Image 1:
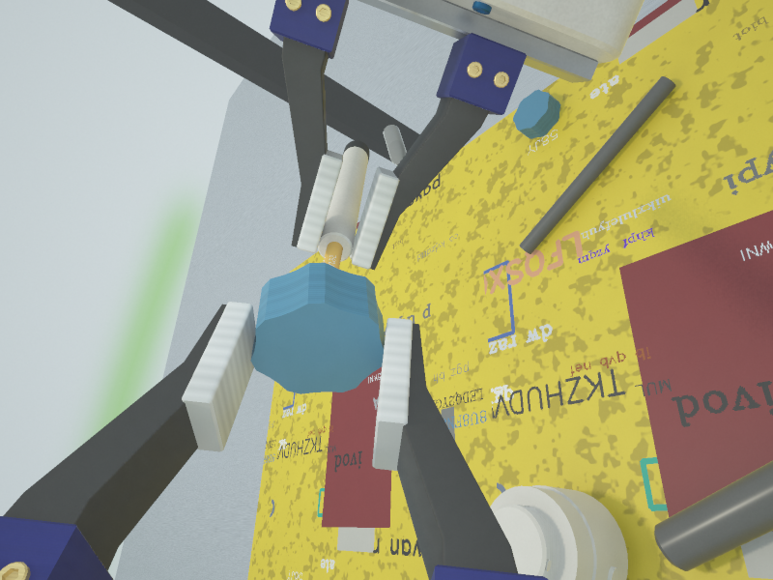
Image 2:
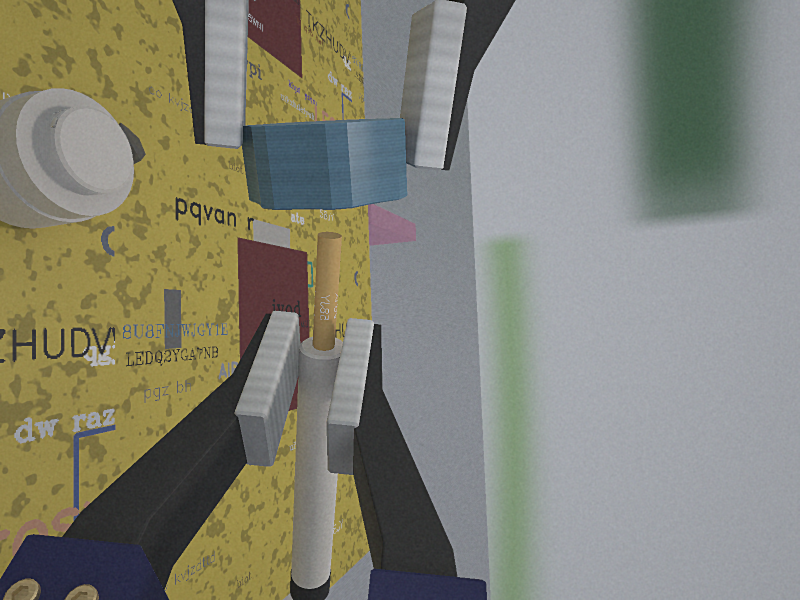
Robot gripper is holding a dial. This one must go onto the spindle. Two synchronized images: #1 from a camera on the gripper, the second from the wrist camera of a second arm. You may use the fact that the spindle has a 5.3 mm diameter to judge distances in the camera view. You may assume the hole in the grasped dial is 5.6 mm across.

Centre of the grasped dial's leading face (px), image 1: (320, 311)
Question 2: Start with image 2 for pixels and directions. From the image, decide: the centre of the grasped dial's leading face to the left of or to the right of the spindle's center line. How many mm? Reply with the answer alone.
0 mm
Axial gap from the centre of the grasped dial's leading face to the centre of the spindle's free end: 10 mm
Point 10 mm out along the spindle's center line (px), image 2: (332, 190)
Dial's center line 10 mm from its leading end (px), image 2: (326, 146)
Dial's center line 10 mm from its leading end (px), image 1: (319, 339)
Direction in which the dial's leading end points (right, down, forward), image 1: [-0.08, -0.66, 0.75]
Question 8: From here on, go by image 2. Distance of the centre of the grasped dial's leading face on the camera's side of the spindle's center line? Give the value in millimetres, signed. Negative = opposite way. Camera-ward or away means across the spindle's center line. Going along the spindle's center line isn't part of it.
4
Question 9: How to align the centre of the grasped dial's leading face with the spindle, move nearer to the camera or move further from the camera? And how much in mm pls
Further, 4 mm
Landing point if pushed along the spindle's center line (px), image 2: (328, 240)
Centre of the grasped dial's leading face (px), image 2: (331, 196)
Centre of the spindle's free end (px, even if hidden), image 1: (322, 300)
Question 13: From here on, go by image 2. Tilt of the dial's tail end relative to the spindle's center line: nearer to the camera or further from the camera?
Further
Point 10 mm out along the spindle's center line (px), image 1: (317, 322)
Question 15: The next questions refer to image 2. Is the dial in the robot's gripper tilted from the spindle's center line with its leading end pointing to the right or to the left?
Right
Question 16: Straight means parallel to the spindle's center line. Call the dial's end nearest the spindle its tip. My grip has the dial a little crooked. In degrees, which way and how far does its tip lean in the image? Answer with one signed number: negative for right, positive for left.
-8°
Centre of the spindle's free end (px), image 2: (329, 235)
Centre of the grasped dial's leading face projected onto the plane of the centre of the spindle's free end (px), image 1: (325, 289)
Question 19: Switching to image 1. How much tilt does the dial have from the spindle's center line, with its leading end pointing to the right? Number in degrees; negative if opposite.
-8
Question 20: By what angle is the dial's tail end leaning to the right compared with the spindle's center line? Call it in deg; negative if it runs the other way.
8
